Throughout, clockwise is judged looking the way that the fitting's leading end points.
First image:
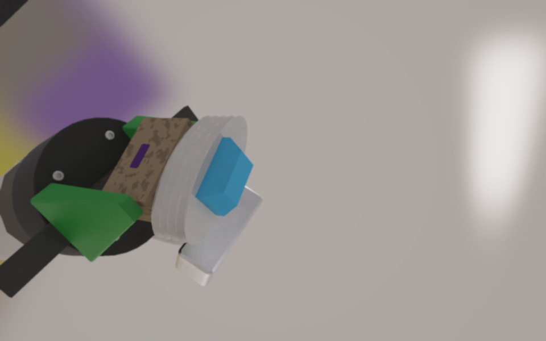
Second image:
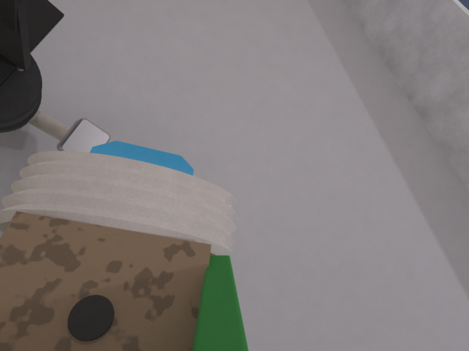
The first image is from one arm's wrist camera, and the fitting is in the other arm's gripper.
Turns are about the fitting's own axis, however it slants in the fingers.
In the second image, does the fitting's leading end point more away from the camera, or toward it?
away
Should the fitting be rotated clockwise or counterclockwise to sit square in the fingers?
counterclockwise
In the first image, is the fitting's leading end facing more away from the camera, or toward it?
toward
